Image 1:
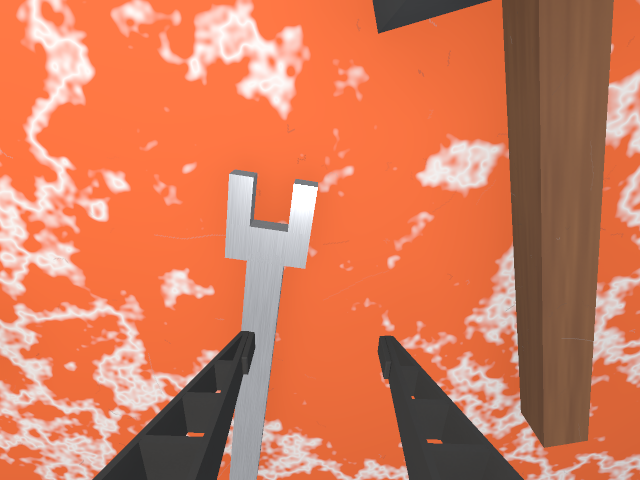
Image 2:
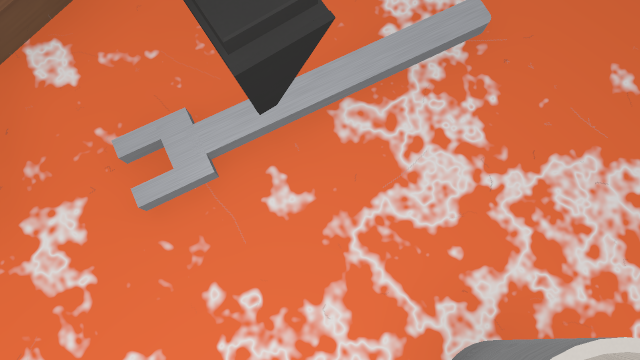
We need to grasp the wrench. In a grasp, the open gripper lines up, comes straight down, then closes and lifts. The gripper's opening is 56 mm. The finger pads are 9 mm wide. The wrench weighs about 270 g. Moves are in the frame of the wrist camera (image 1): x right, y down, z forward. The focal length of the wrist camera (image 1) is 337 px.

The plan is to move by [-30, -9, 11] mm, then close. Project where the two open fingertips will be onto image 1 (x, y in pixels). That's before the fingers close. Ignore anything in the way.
[198, 314] and [312, 317]

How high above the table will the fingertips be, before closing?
6 mm

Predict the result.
It's held firmly, and lifts cleanly.

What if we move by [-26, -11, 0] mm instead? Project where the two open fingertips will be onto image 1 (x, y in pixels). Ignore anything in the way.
[197, 314] and [321, 318]

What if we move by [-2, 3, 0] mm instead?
[250, 346] and [373, 350]
